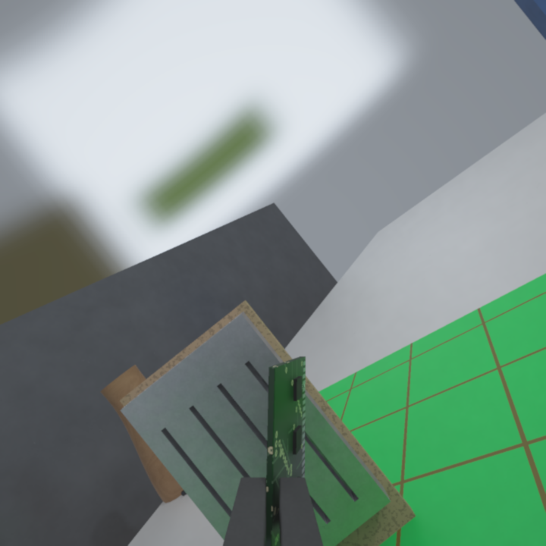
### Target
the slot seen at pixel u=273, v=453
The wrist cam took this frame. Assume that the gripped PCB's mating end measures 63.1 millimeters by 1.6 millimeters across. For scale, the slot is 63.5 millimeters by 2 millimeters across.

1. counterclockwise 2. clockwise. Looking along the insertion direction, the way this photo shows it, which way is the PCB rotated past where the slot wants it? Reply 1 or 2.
2

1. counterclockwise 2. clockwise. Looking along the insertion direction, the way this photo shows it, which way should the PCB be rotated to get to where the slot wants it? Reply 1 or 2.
1

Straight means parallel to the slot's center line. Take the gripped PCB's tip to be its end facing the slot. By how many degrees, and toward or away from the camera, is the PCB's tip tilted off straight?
10.2 degrees, away from the camera.

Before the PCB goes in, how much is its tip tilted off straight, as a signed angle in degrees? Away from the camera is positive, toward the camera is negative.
+10.2°

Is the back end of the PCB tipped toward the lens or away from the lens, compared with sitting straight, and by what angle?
Toward the lens, 10.2°

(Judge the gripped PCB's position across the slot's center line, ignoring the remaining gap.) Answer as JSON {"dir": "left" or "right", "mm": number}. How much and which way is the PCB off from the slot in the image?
{"dir": "right", "mm": 9.4}

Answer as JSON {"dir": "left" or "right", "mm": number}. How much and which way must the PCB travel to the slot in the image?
{"dir": "left", "mm": 9.4}

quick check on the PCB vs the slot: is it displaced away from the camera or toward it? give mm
toward the camera, 5.6 mm

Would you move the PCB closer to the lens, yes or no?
No

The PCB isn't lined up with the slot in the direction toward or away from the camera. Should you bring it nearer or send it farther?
Farther

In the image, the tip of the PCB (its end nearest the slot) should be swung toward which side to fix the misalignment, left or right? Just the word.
left

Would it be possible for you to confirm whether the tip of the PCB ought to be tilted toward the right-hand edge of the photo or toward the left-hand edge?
It ought to be tilted toward the left-hand edge.

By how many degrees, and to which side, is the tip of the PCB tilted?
16.0° to the right
